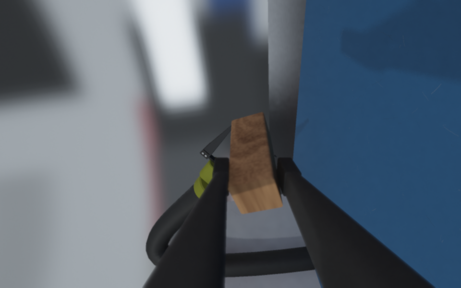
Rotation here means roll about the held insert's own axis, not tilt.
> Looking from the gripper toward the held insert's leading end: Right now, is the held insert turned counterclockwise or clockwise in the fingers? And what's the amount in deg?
counterclockwise, 19.5 degrees

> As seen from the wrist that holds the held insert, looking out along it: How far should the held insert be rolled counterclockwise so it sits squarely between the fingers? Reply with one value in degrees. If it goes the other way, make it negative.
-19.5

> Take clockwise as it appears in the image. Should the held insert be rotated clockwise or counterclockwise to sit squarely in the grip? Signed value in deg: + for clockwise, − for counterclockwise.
19.5

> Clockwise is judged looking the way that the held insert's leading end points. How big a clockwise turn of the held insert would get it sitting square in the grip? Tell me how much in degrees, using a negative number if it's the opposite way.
19.5
